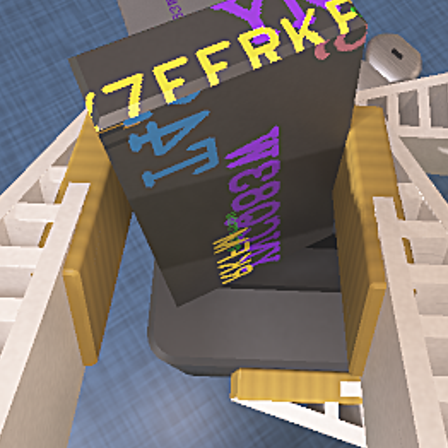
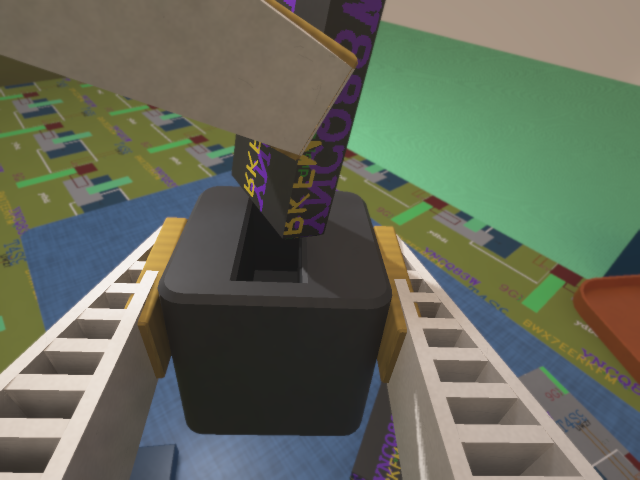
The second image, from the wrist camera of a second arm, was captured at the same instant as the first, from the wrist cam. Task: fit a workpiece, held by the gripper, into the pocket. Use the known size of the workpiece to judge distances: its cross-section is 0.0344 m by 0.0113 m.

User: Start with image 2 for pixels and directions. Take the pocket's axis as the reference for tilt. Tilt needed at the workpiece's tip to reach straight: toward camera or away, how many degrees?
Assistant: Away, 2°

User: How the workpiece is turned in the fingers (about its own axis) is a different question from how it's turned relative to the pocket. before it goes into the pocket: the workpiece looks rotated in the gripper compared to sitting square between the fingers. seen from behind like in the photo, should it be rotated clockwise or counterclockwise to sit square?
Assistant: clockwise

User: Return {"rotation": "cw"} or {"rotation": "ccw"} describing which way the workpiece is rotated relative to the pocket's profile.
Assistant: {"rotation": "ccw"}

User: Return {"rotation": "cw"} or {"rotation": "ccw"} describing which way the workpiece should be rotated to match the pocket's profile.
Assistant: {"rotation": "cw"}

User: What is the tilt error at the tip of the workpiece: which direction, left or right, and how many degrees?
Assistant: Left, 8°

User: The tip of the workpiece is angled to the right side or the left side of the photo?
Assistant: It is angled to the left side.

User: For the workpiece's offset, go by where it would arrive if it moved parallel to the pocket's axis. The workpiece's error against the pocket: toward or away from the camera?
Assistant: Away
